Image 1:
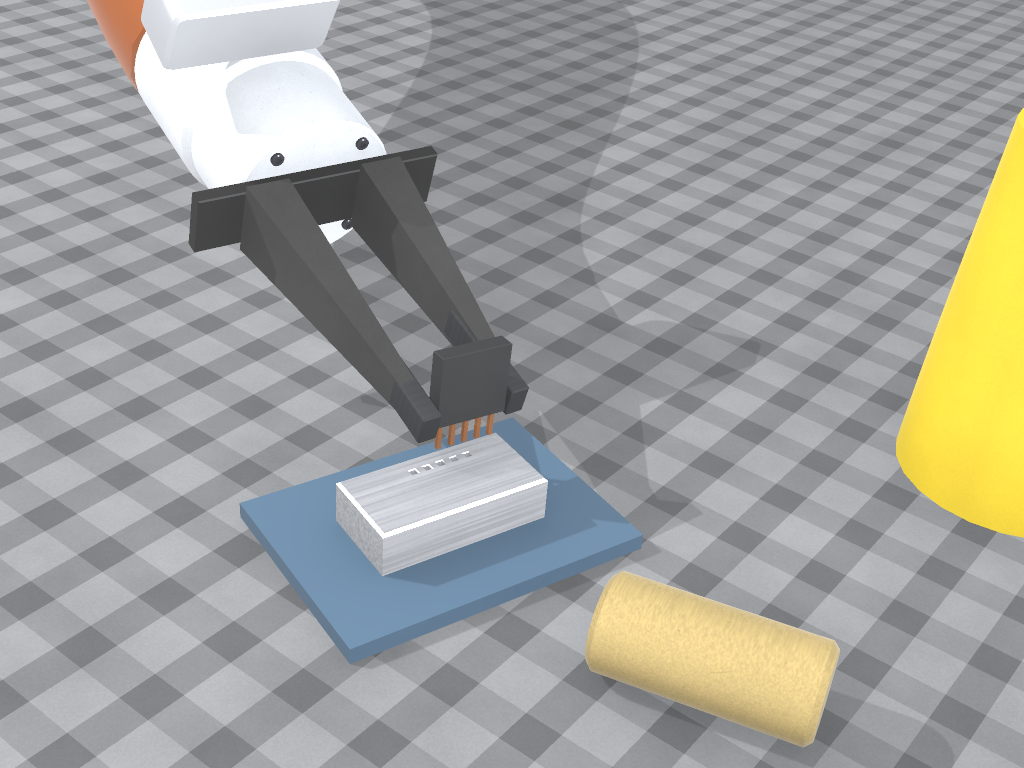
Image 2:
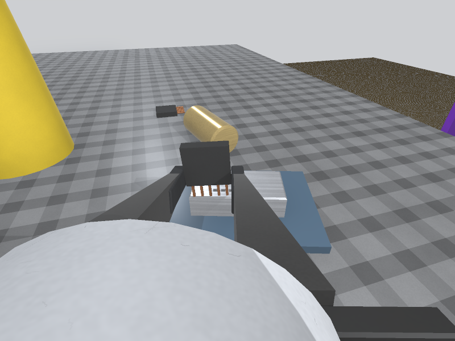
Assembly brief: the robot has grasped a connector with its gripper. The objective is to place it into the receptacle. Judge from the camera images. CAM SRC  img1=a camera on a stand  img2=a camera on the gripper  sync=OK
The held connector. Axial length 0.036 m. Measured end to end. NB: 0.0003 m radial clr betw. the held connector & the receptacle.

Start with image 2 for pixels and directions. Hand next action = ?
Tilt the connector's tail end 3.5° right, pivoting on its leading end. Shift the connector 12.8 mm right and 5.5 mm away from the camera. Then slide it straight in.
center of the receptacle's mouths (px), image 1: [441, 462]
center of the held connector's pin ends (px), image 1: [463, 440]
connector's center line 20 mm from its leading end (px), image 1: [468, 388]
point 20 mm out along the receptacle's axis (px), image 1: [443, 411]
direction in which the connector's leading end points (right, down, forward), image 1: [-0.11, 0.86, 0.50]
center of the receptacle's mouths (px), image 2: [231, 190]
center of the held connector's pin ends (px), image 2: [210, 195]
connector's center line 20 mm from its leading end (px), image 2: [207, 168]
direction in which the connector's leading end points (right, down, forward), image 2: [0.06, 0.83, 0.56]
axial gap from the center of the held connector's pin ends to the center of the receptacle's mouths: 0.8 mm
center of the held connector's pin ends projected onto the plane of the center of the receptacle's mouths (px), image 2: [210, 196]
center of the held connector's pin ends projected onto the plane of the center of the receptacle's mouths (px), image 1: [463, 442]
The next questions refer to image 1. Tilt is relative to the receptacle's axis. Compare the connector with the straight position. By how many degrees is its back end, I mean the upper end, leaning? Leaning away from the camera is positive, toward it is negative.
+2.3°
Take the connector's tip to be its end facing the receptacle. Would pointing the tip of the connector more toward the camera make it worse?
Yes
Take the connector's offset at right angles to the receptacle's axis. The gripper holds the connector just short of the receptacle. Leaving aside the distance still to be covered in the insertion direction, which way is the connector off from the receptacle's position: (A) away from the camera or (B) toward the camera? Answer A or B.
A
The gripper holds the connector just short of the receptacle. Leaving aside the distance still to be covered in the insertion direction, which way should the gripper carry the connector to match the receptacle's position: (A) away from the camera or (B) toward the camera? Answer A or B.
B
